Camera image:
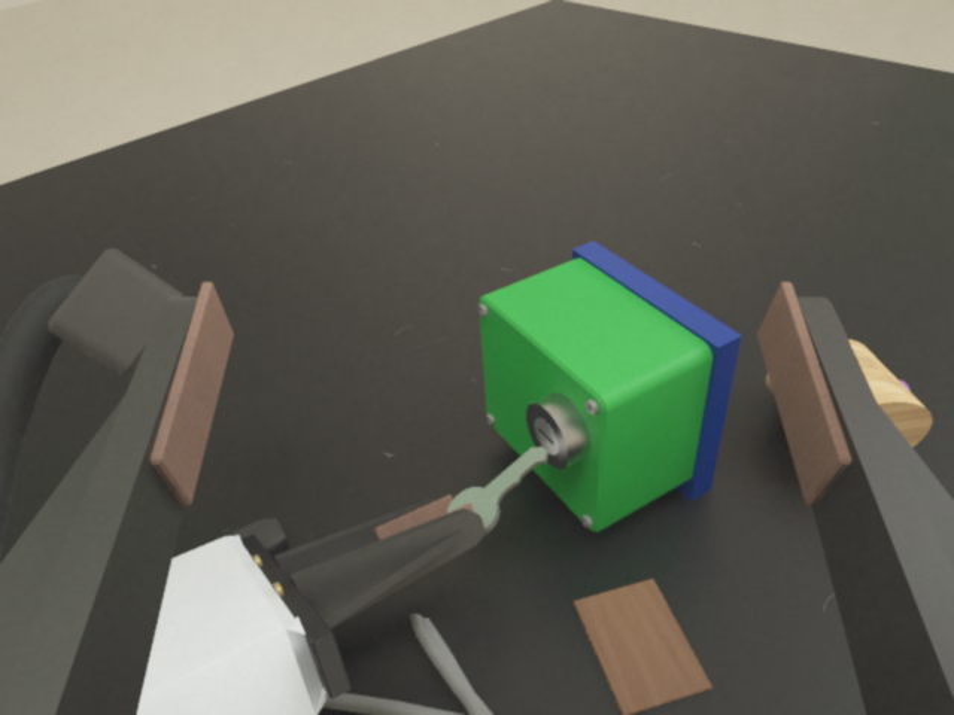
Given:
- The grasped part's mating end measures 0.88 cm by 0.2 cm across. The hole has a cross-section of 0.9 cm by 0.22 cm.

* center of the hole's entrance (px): (546, 436)
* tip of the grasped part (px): (545, 450)
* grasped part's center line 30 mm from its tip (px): (483, 504)
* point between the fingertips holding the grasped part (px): (465, 514)
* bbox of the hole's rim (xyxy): [539, 427, 553, 446]
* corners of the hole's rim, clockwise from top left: (539, 427), (553, 441), (553, 446), (539, 431)
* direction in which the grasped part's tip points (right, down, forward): [0.76, -0.64, 0.12]

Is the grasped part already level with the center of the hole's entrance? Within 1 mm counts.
yes
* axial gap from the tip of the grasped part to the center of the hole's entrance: 1 mm
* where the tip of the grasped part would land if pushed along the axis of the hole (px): (546, 450)

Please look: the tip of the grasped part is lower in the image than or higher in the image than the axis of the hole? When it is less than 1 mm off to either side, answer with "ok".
lower

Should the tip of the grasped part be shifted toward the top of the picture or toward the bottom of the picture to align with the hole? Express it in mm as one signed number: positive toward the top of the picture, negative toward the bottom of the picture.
4

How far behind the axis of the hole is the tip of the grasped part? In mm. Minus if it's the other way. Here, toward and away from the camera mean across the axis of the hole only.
5

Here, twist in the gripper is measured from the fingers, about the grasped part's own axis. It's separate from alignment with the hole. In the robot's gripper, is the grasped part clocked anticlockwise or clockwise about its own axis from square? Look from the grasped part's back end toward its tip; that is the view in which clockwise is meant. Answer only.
clockwise

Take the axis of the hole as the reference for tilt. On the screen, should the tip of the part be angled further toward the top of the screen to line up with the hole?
No

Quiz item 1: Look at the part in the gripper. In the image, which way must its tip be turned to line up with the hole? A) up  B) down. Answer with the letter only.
B

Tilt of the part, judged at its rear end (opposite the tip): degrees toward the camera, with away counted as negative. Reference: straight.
-17°

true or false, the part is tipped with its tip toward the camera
true

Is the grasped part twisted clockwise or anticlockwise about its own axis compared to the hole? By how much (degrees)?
Hard to tell from this view: probably between 21° clockwise and 8° anticlockwise. A closer look or another angle would help.
